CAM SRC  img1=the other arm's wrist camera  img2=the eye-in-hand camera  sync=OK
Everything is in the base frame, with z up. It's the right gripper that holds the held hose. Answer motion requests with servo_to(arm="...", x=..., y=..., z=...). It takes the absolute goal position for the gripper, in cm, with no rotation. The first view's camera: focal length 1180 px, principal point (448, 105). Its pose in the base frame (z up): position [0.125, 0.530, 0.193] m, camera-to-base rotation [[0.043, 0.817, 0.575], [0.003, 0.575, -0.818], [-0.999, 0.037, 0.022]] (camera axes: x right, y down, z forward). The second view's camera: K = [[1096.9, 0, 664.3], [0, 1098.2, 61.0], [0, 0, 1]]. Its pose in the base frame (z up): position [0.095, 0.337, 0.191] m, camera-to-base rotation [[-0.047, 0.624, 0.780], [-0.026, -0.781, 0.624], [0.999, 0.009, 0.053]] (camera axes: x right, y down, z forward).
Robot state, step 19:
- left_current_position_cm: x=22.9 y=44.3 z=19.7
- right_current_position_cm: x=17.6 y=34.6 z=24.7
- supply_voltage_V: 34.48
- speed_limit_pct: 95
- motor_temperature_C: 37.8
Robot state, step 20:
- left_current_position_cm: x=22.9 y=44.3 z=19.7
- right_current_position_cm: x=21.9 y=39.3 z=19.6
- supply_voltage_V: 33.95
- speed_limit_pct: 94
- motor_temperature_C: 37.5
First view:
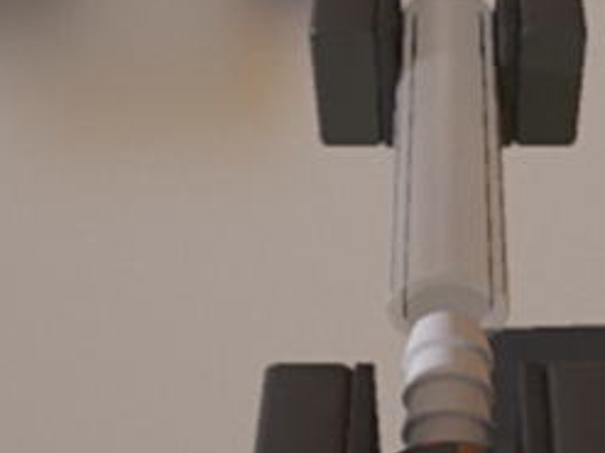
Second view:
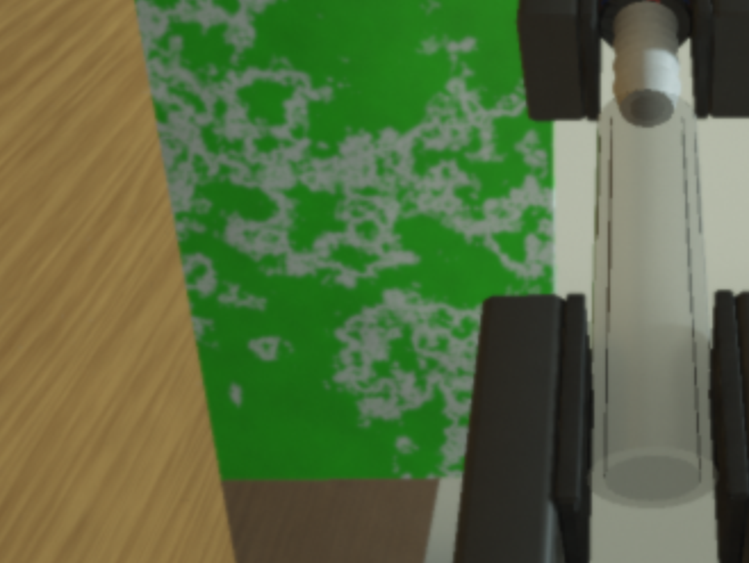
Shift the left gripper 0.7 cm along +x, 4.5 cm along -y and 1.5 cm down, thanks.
servo_to(arm="left", x=23.6, y=39.8, z=18.2)

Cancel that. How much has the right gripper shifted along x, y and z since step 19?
x=4.3 y=4.7 z=-5.1
